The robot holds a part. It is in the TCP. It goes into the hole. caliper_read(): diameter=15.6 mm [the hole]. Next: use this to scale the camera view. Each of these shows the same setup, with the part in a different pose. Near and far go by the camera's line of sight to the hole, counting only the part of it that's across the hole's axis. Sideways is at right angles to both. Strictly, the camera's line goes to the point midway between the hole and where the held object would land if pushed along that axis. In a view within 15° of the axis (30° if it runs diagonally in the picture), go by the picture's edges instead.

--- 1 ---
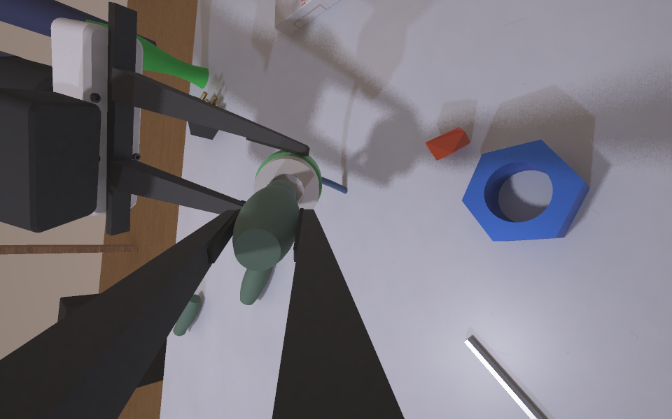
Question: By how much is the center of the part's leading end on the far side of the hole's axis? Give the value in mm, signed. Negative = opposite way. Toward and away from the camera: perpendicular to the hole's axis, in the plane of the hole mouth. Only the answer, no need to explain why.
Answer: 1.4
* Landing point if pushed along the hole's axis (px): [281, 192]

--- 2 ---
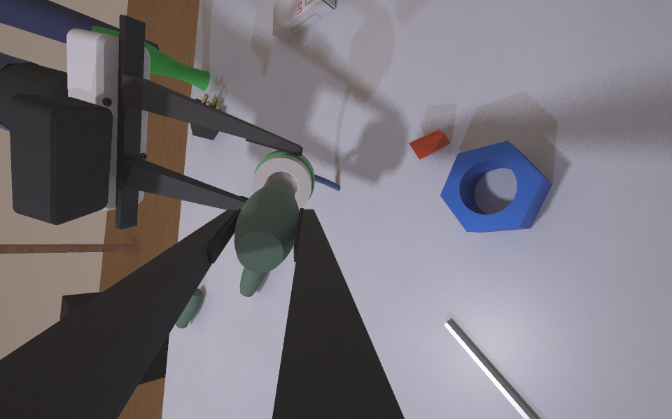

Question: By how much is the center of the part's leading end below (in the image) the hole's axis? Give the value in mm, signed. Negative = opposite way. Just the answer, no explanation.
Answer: -1.9
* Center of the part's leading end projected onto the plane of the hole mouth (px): [283, 183]

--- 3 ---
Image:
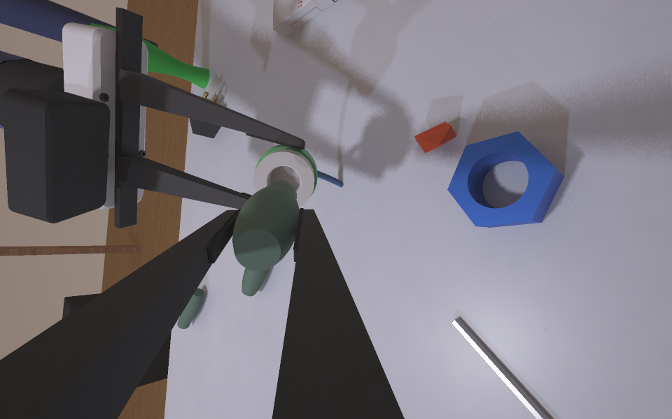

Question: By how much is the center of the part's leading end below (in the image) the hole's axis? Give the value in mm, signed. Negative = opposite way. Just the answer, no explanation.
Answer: 2.1
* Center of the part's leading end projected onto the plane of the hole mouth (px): [284, 186]

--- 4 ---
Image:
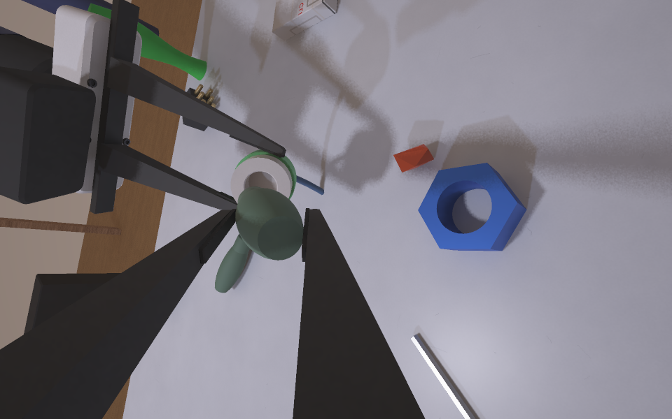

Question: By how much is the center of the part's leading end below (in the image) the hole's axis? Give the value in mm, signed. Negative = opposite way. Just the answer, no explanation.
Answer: 1.7
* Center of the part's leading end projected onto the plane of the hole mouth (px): [262, 190]

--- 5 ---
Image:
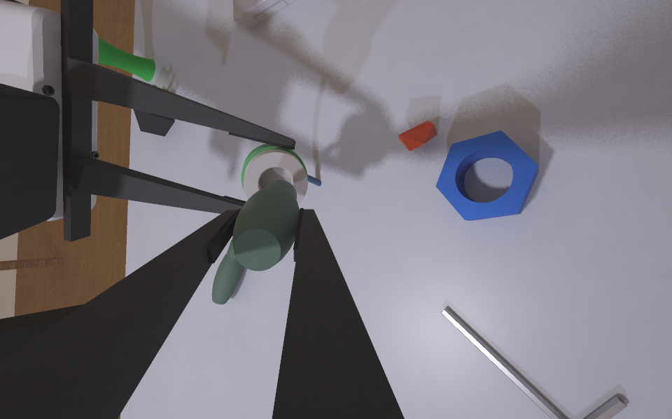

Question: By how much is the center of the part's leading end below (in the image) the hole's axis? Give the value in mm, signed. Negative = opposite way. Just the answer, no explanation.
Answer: 2.7
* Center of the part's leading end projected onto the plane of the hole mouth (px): [279, 189]

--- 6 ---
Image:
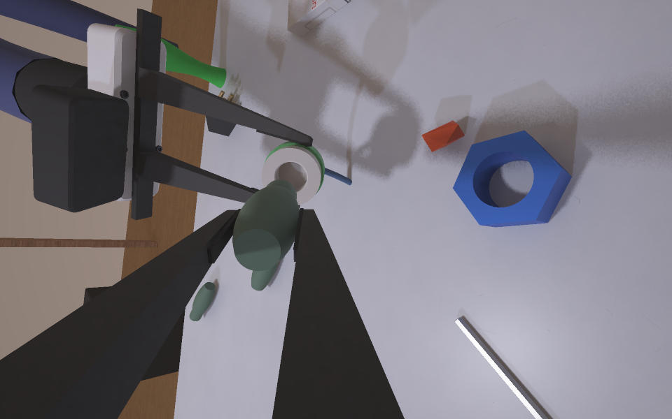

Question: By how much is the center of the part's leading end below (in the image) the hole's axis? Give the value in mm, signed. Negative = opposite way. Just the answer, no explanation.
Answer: 3.4
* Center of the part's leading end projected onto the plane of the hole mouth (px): [287, 184]

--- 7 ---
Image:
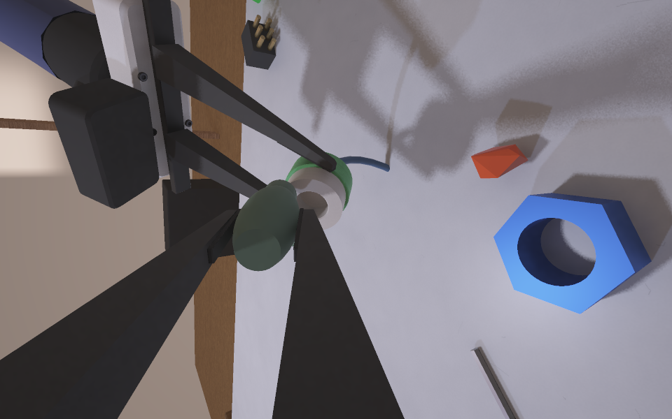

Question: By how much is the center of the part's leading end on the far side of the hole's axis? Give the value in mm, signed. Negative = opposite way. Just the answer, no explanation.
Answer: -2.5
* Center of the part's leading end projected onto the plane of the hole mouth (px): [284, 188]

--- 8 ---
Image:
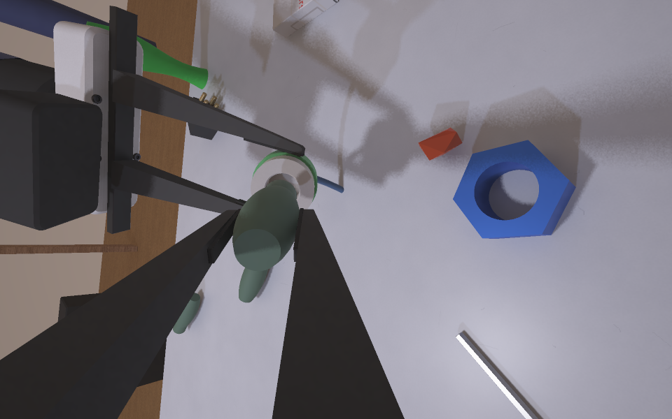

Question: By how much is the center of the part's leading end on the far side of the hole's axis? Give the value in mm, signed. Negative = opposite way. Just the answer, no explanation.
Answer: 0.0
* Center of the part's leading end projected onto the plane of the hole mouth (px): [282, 190]
